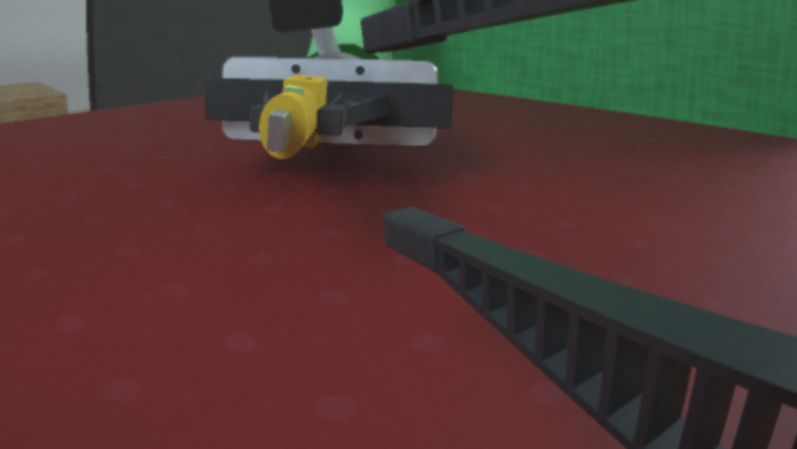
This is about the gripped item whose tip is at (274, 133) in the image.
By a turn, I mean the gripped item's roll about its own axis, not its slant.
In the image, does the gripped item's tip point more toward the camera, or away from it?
toward
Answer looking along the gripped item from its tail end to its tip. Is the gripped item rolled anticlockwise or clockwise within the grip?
anticlockwise
